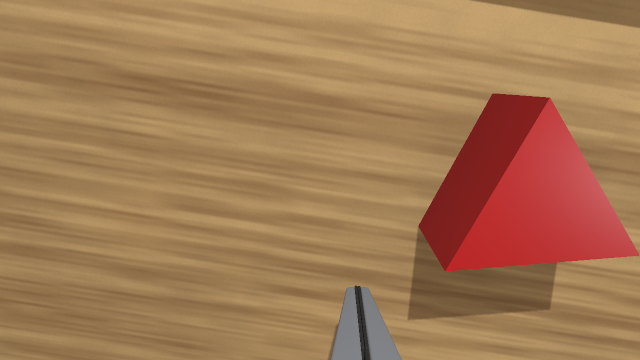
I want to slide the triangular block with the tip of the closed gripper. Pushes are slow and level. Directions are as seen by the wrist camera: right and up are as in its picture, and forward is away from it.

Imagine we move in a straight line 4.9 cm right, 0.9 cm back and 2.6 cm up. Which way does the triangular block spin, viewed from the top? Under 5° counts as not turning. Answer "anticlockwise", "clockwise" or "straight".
anticlockwise
